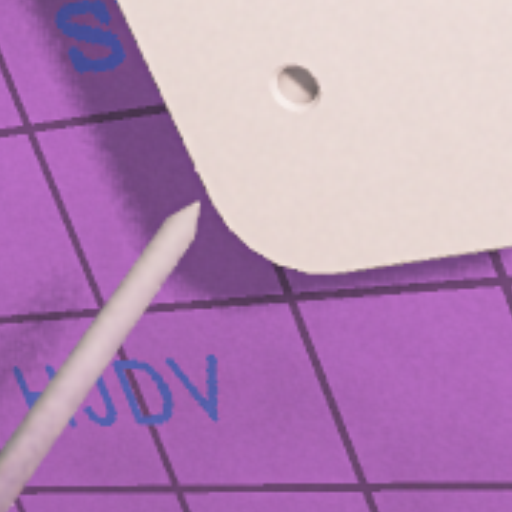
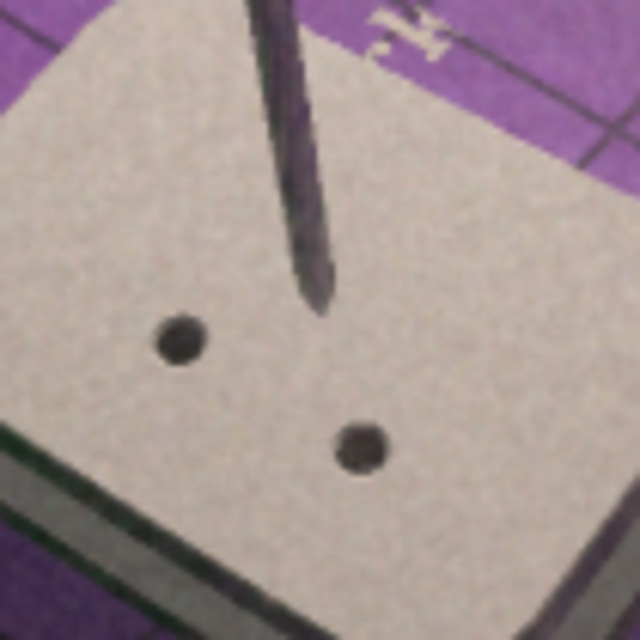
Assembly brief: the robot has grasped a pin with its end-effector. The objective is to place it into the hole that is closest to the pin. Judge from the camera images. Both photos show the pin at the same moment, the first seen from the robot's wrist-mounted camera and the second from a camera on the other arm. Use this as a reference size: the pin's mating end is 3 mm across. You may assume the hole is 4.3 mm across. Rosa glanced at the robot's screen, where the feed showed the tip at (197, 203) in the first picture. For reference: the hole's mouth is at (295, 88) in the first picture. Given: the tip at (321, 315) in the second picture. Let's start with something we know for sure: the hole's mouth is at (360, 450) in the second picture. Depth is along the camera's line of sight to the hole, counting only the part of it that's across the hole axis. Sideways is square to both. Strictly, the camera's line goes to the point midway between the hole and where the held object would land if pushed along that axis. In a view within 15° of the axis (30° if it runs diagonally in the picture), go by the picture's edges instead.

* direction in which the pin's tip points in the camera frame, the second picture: [0.04, 0.53, 0.84]
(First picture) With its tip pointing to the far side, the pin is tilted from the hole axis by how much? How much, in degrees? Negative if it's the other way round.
-1
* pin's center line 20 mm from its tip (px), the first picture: (110, 328)
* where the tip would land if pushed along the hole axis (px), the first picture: (287, 91)
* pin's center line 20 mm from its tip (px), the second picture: (297, 169)
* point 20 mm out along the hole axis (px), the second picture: (332, 327)
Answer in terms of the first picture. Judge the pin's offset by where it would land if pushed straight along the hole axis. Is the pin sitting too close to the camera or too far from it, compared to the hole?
Too far
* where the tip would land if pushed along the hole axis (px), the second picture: (355, 459)
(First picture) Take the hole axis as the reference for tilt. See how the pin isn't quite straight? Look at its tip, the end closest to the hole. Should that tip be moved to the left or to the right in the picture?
Right
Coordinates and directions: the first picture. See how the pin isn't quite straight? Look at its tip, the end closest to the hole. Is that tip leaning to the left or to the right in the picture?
Left
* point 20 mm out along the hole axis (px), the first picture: (219, 183)
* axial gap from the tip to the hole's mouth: 23.3 mm
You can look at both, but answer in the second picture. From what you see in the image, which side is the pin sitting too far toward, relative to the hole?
The left
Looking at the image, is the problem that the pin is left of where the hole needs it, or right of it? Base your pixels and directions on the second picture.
It's left of it.
